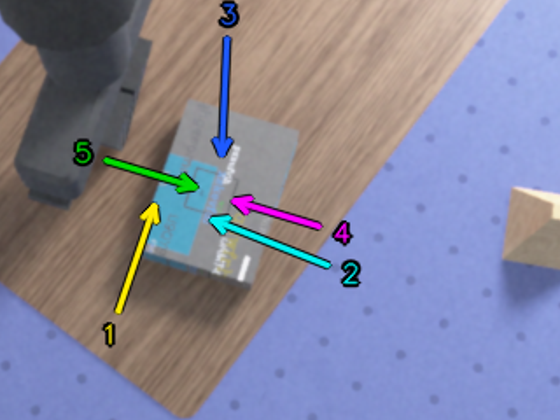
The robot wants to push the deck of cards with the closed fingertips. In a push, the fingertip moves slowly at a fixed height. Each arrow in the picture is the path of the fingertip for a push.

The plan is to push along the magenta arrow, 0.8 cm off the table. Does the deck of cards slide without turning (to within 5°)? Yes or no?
Yes

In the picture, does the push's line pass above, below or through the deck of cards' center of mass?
Through it

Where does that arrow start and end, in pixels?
From [318, 226] to [235, 201]
